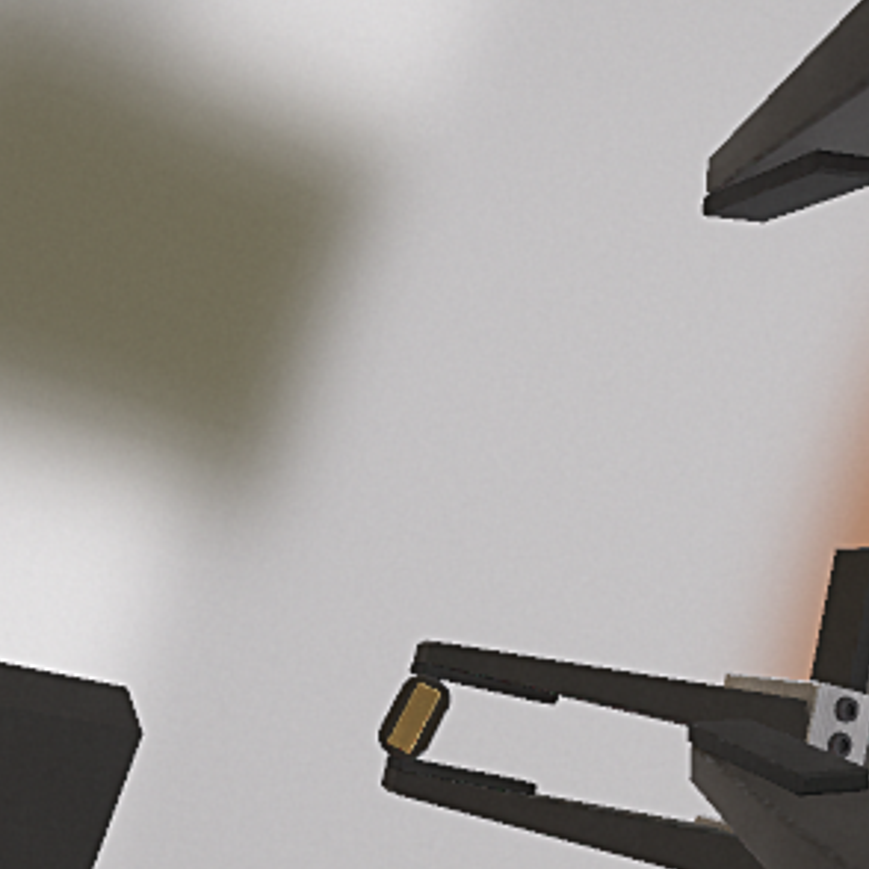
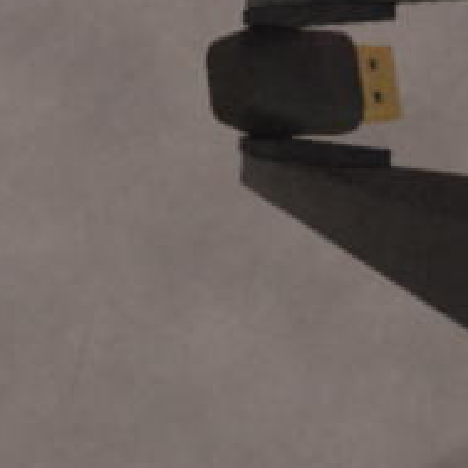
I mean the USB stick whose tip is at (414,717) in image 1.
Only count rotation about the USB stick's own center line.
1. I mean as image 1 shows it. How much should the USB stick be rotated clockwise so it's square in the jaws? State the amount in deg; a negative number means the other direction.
-14

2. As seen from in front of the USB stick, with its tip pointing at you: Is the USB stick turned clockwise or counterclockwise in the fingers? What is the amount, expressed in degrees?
clockwise, 14 degrees

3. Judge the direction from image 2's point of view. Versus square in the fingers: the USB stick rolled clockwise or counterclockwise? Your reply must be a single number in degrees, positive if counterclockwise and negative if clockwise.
+14

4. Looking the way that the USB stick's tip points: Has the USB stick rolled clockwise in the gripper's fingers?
no
